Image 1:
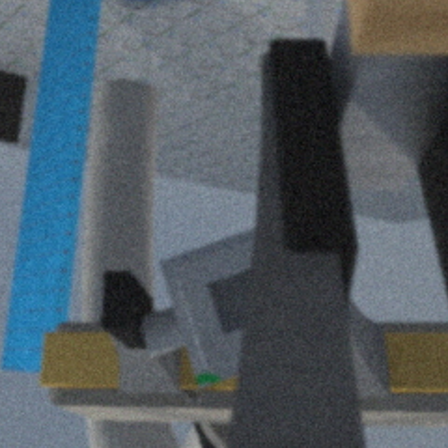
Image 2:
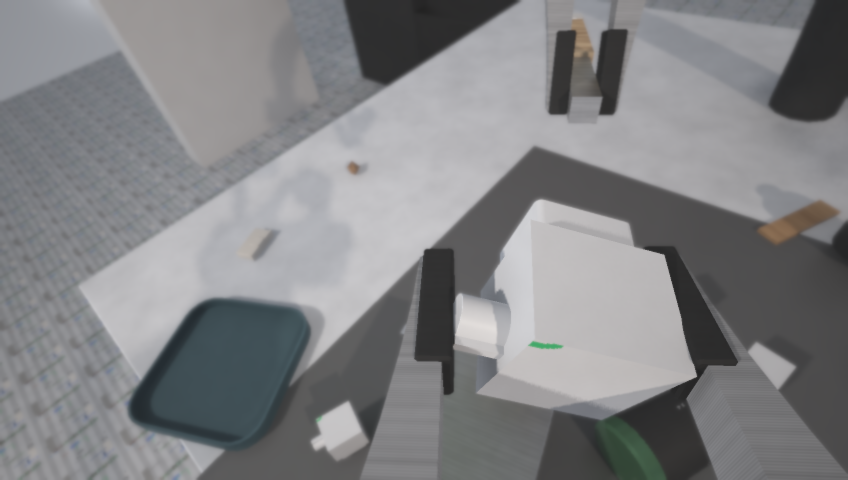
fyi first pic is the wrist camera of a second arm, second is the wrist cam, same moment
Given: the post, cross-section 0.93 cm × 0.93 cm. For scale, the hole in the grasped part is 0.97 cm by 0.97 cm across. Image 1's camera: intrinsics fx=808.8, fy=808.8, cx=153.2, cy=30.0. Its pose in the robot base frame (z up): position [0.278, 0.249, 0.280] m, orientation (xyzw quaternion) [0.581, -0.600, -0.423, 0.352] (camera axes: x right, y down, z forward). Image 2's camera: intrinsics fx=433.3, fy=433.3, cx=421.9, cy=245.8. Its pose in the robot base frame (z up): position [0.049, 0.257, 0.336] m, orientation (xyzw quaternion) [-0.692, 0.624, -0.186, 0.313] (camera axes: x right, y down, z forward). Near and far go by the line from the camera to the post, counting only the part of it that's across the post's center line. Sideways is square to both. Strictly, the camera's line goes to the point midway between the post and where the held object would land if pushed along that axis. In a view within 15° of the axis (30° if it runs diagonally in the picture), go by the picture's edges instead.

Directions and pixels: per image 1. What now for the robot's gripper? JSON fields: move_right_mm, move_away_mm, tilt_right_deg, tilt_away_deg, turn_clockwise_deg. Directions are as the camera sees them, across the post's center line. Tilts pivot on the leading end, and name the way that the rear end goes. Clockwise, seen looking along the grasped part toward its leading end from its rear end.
{"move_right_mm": 10.9, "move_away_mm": 7.3, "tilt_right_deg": 1, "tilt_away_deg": -9, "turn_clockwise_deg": -19}

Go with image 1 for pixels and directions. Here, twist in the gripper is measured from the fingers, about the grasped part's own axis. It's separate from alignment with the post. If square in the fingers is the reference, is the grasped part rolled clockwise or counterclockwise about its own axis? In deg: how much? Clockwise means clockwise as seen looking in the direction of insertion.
18° clockwise
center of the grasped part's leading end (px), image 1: (238, 300)
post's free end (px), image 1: (356, 151)
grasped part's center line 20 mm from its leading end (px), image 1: (239, 303)
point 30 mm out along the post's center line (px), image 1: (327, 222)
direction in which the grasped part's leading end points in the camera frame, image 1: [-0.10, -0.35, -0.93]
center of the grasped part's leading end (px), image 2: (560, 240)
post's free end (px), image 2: (584, 110)
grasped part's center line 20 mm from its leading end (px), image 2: (567, 323)
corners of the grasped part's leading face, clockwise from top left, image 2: (537, 196), (632, 222), (579, 275), (498, 255)
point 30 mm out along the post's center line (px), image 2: (595, 158)
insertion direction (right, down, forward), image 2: [0.16, -0.68, 0.72]
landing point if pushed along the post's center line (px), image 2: (546, 99)
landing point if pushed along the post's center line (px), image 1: (251, 181)

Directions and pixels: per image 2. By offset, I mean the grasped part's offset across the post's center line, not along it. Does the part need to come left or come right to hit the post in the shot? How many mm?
Right, 10.9 mm

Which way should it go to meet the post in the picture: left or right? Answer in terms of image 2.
Right
